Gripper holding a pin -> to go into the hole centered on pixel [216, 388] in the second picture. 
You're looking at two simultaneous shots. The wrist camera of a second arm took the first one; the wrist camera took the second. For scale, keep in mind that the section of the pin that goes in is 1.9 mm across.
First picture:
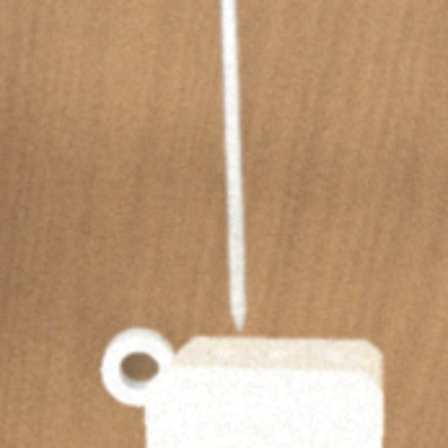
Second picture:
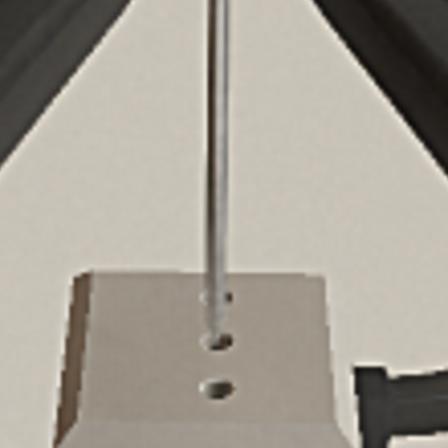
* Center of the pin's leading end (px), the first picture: (239, 331)
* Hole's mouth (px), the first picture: (218, 353)
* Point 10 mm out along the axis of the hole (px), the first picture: (218, 272)
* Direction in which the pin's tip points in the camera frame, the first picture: [0.03, 0.98, 0.21]
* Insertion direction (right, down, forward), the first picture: [-0.01, 0.98, 0.22]
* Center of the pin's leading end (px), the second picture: (214, 344)
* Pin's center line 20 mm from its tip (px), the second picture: (217, 150)
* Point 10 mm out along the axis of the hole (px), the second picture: (218, 290)
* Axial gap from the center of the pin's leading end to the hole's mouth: 0.3 cm
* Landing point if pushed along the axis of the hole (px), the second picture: (214, 370)
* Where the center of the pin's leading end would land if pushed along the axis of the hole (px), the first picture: (239, 353)
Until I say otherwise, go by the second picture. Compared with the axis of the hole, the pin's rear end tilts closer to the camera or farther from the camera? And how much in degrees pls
2° closer
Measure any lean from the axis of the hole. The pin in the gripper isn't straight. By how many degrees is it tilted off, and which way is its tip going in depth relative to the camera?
2°, tip away from the camera
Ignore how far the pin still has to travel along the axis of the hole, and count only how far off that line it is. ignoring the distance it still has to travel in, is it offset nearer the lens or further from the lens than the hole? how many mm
further from the lens, 3 mm
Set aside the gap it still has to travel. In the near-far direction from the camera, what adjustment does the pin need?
Move it nearer the camera.
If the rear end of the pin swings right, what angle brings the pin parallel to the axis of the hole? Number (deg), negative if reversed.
0
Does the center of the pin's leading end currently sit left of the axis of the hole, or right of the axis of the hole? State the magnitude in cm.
0.0 cm
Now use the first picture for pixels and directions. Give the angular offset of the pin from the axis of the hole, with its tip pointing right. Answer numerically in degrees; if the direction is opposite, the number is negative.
2
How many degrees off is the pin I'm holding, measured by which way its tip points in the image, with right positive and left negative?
2°
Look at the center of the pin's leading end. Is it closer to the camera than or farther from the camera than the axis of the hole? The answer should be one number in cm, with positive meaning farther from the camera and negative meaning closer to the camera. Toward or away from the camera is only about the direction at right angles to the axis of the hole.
0.0
